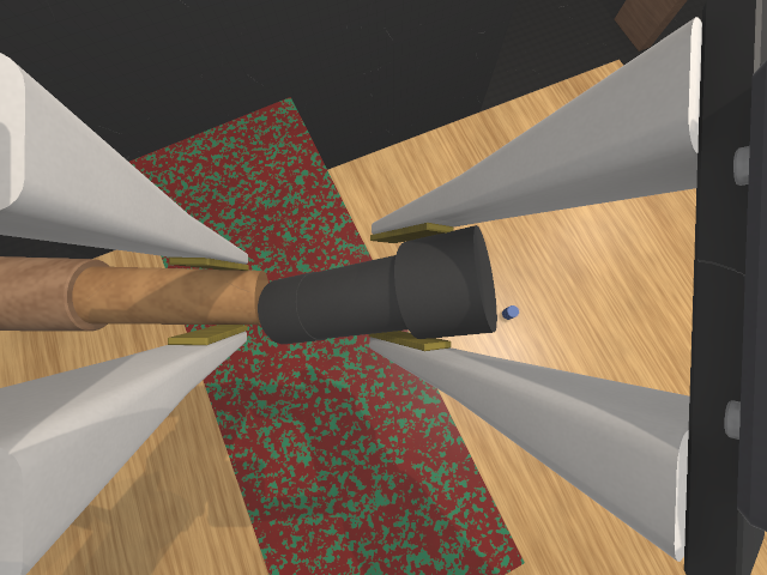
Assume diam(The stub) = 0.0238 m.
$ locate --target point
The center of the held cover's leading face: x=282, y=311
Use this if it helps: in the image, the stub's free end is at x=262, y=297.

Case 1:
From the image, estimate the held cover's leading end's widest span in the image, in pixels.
65 px

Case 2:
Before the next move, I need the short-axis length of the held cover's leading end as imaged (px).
47 px

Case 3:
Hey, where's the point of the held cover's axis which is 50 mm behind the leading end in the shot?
x=380, y=295

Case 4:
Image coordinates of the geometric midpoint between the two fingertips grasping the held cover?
x=381, y=286

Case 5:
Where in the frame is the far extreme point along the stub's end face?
x=269, y=298

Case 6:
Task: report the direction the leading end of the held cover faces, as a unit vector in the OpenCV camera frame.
[-0.90, 0.15, 0.41]

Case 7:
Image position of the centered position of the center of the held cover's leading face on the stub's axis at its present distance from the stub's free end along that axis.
x=281, y=298

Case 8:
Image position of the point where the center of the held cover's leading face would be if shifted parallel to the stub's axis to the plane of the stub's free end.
x=264, y=311

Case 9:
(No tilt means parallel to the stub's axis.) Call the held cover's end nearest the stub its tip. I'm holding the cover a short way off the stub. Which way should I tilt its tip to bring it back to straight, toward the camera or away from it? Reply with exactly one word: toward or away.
toward

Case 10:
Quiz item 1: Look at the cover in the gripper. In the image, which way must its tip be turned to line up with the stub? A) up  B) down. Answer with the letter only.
A

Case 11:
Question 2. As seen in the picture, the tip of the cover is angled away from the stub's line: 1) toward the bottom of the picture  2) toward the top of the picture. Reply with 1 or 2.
1

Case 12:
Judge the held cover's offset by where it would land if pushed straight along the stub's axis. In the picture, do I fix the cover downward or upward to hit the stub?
Fix it upward in the picture.

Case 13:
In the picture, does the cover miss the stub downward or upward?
It misses downward in the picture.

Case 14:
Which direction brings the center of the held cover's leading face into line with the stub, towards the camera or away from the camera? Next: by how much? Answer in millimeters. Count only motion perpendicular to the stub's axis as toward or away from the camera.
towards, 4.3 mm

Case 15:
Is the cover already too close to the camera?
No
